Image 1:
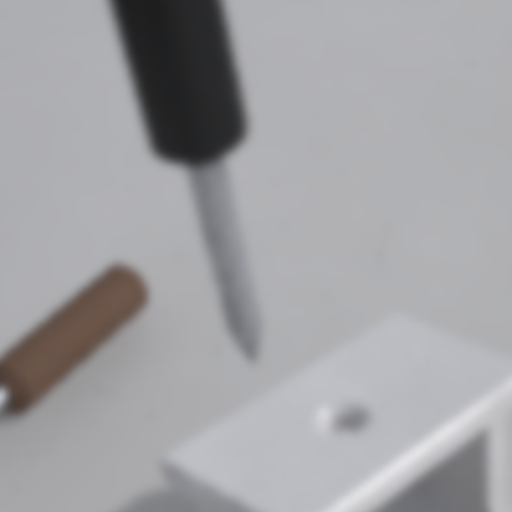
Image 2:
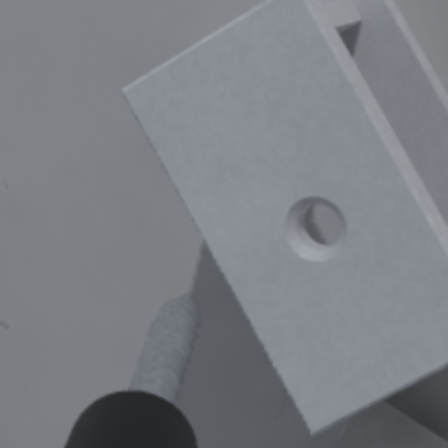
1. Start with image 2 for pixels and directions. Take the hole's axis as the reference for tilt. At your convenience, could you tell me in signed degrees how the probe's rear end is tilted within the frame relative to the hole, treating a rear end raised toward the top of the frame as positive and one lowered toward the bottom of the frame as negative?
-5.3°

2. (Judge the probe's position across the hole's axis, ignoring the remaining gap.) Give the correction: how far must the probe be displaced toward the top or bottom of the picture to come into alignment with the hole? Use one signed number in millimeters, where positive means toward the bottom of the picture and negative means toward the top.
-8 mm

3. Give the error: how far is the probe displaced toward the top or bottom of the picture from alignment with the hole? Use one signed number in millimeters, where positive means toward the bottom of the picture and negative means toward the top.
+8 mm

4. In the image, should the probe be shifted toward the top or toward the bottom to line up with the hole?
Toward the top

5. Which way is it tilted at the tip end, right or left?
left

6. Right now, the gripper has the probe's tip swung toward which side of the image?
Left

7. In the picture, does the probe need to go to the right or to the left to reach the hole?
It needs to go to the right.

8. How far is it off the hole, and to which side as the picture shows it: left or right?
14 mm to the left
